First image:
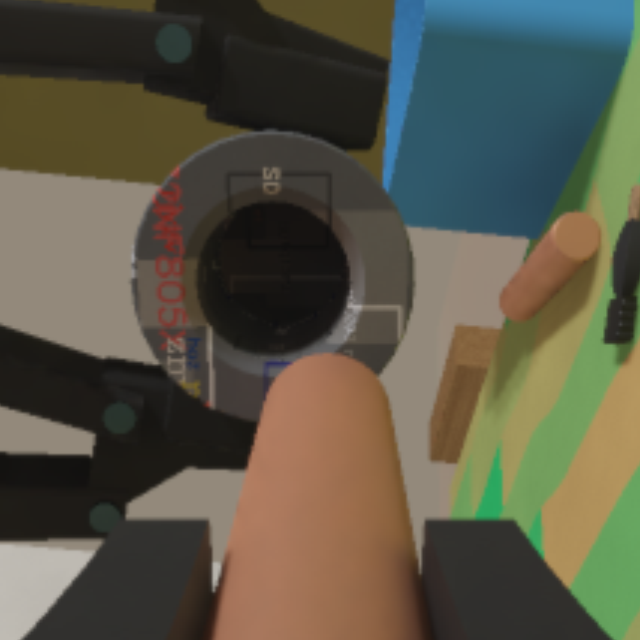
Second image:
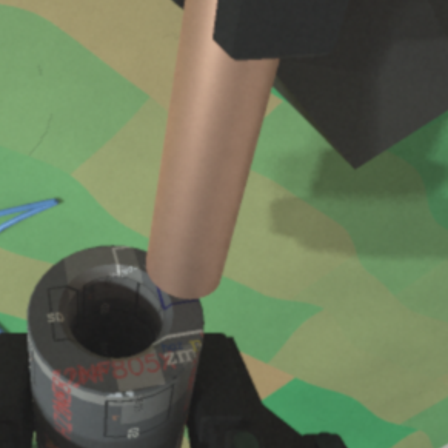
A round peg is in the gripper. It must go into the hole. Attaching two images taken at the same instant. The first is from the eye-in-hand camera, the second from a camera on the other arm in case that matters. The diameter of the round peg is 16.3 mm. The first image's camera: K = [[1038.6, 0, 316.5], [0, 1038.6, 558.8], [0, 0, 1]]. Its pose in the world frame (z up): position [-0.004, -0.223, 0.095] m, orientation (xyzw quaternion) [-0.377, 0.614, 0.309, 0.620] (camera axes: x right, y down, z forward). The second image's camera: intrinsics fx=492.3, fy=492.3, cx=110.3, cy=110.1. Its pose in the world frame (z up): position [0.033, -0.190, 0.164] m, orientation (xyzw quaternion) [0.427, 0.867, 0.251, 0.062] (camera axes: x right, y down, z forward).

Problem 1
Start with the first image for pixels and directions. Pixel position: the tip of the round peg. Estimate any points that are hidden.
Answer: (327, 415)
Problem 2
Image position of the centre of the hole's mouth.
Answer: (272, 284)
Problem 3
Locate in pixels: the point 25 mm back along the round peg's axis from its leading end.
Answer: (324, 476)
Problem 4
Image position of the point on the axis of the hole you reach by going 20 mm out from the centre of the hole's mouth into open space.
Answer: (265, 305)
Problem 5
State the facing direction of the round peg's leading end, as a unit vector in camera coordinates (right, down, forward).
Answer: [0.02, -0.39, 0.92]
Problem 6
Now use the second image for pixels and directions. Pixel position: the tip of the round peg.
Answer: (182, 269)
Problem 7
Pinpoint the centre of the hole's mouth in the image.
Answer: (115, 308)
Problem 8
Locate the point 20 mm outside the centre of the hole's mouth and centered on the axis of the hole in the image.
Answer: (120, 232)
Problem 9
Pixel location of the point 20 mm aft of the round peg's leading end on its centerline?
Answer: (197, 198)
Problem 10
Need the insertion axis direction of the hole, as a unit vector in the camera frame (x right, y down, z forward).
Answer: [-0.03, 0.87, 0.49]
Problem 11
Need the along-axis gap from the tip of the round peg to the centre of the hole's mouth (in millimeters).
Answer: 0.4
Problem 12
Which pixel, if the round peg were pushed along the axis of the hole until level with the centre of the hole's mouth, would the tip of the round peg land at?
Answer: (182, 271)
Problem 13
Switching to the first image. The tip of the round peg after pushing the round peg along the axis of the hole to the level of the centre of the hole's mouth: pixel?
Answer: (327, 414)
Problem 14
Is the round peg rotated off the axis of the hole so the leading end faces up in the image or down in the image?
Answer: Up
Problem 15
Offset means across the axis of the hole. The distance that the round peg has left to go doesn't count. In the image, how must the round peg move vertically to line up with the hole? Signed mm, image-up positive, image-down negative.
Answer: +16.3 mm
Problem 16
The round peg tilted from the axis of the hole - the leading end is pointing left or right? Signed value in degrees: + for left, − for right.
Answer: -1
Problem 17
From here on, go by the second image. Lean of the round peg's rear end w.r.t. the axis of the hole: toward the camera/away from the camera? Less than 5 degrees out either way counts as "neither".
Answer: neither
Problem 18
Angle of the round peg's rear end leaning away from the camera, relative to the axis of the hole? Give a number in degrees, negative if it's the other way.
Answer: 0
